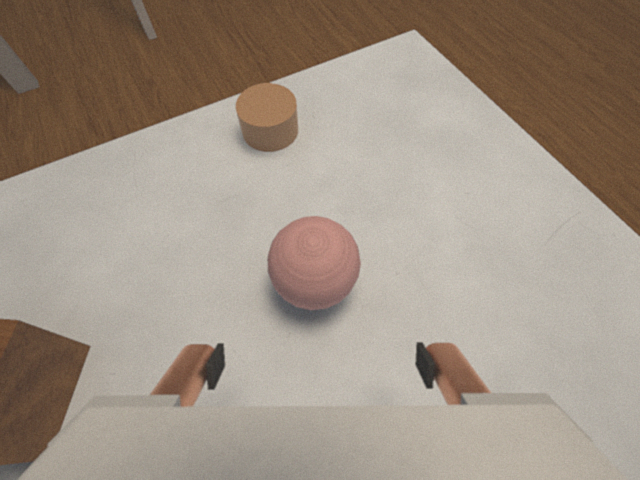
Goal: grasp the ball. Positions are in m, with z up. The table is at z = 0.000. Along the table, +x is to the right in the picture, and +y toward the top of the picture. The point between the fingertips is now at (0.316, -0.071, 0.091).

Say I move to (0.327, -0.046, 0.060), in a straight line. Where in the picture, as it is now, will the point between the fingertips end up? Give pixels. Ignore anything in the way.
(344, 312)

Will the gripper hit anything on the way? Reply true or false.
false

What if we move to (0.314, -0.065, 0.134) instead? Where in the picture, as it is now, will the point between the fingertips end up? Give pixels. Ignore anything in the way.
(312, 302)

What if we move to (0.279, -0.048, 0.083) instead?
(233, 300)

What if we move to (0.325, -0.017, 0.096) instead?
(342, 224)

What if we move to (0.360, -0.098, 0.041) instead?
(416, 433)

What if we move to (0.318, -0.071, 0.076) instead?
(325, 360)

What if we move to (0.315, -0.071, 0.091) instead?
(318, 353)

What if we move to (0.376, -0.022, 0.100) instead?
(465, 227)
